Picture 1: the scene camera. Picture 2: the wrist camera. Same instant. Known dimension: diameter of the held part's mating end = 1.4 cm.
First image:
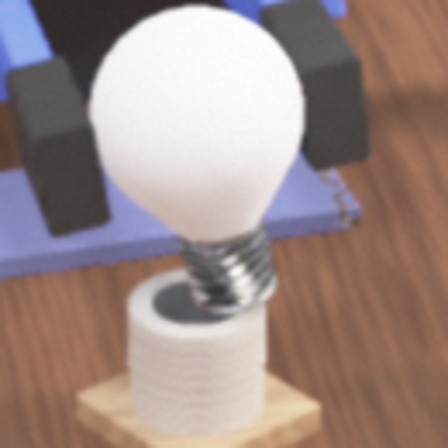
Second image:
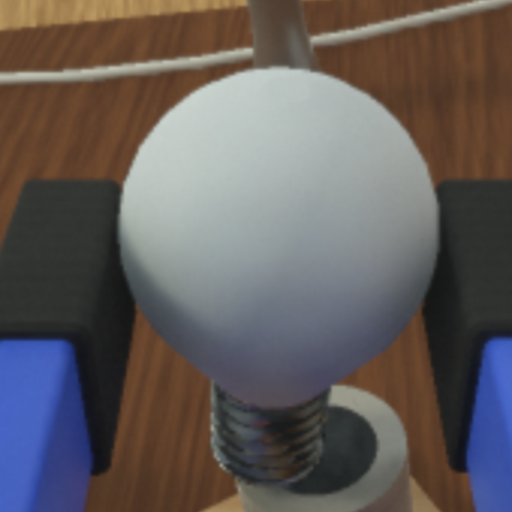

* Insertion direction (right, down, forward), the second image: [0.13, 0.75, 0.65]
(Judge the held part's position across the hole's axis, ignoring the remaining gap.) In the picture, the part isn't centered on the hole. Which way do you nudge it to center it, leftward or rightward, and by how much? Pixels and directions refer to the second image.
Rightward, 6.0 mm
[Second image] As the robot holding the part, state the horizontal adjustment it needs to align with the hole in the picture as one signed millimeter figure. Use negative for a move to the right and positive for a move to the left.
-6.0 mm
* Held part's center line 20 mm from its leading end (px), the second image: (274,322)
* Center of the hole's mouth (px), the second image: (318,448)
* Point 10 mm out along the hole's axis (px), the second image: (308,391)
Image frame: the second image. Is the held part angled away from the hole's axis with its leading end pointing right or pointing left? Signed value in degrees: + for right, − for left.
-11
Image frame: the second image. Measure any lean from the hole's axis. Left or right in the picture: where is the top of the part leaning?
Right
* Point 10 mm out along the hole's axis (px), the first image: (196,247)
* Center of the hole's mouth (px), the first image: (196,302)
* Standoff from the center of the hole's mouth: 1.3 mm
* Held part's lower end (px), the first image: (234,291)
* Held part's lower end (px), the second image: (267,445)
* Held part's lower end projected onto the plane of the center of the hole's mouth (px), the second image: (269,452)
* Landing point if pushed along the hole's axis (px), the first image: (234,298)
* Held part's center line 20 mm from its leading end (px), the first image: (211,184)
